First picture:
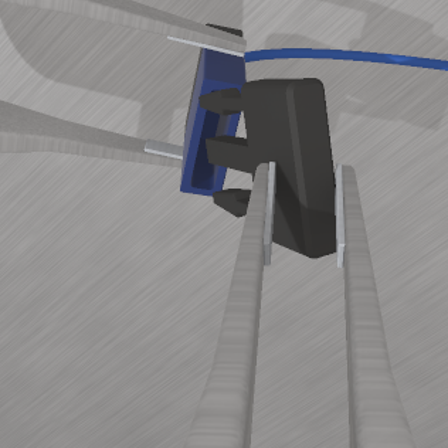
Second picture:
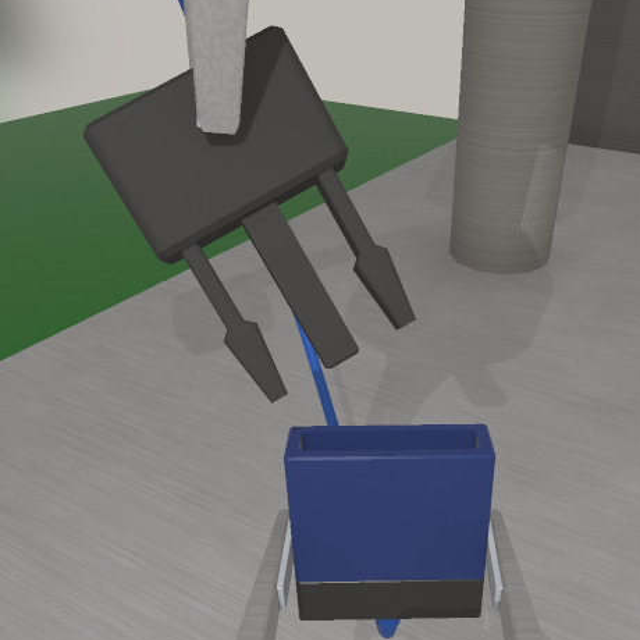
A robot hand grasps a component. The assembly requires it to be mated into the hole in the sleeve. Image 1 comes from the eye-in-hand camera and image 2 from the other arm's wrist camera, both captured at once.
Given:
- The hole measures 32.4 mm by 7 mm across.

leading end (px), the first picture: [216, 148]
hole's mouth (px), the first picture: [212, 141]
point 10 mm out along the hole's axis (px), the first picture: [211, 161]
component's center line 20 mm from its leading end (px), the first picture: [250, 155]
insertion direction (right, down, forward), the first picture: [-0.10, -0.51, 0.86]
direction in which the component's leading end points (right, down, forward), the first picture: [-0.50, -0.06, 0.87]
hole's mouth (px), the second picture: [389, 440]
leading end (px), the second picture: [343, 361]
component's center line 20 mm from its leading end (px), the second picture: [281, 254]
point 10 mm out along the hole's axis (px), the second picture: [389, 390]
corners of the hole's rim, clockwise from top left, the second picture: [301, 431], [475, 429], [480, 448], [298, 451]
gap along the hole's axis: 16 mm
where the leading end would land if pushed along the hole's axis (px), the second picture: [346, 441]
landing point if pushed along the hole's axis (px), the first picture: [216, 117]
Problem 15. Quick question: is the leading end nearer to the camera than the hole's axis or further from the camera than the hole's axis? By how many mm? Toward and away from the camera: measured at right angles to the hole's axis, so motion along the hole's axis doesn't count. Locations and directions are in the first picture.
nearer, 8 mm
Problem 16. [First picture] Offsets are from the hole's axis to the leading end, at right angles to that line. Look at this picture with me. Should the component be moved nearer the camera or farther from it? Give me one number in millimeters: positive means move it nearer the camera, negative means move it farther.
-8 mm
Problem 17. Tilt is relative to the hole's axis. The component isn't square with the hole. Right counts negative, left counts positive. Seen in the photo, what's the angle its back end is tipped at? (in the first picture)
-23°
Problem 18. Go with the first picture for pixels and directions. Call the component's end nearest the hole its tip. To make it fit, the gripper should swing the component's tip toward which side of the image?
Right
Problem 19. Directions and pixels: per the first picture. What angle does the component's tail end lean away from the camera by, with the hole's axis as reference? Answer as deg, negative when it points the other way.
-27
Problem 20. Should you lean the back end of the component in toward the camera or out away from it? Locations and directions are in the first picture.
away
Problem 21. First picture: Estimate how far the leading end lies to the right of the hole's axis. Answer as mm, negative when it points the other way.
+1
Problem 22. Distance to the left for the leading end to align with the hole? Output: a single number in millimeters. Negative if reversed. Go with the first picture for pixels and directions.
+1
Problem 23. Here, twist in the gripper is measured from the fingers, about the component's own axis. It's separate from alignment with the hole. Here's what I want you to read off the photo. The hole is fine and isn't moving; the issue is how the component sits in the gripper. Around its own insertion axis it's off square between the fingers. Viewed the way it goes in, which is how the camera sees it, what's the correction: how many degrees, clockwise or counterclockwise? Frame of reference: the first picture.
9 degrees clockwise
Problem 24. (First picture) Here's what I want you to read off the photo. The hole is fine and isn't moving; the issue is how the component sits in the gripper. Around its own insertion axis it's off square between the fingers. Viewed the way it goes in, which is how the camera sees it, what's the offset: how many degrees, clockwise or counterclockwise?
9 degrees counterclockwise
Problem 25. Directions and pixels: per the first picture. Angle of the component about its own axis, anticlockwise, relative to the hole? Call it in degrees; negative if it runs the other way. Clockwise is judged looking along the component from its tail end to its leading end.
+14
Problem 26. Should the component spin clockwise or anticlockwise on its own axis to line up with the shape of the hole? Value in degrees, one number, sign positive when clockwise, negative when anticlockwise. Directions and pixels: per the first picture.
+14
